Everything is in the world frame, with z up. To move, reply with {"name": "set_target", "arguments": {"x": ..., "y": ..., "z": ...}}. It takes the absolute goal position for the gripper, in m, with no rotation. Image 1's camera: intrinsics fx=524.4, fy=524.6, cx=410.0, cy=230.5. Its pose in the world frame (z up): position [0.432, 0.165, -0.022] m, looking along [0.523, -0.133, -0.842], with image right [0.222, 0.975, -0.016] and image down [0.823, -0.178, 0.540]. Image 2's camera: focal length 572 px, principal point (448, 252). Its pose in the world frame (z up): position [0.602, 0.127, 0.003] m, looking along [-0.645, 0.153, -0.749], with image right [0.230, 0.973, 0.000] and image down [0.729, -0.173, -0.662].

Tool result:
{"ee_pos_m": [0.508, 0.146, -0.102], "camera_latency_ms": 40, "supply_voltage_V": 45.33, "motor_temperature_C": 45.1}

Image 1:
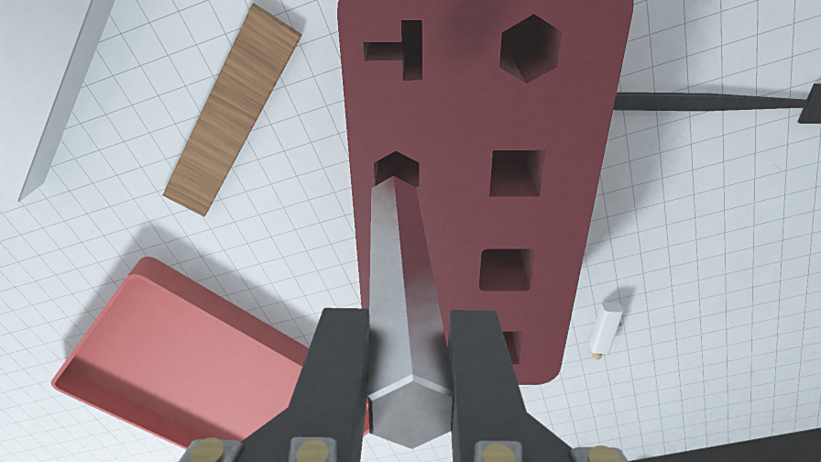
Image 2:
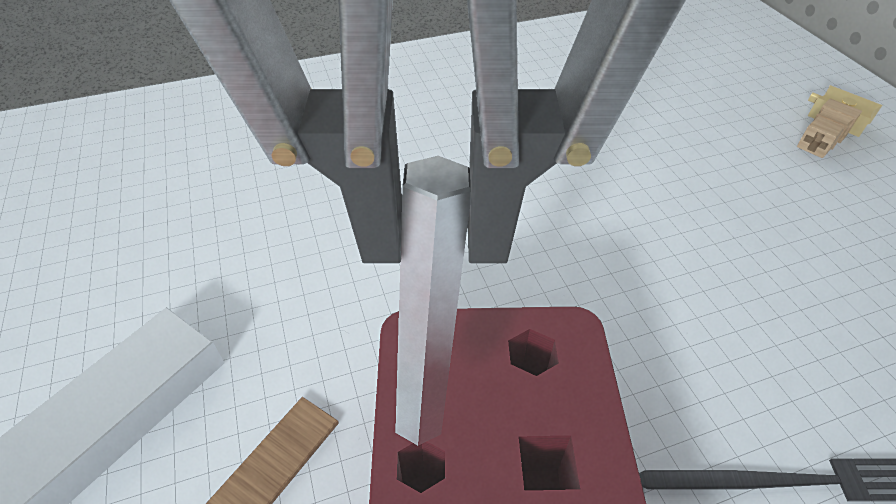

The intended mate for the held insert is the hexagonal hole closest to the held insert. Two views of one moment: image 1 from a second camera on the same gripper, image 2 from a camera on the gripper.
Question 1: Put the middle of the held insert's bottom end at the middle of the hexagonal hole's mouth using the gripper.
{"name": "set_target", "arguments": {"x": 0.512, "y": 0.145, "z": -0.129}}
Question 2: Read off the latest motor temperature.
45.1 C
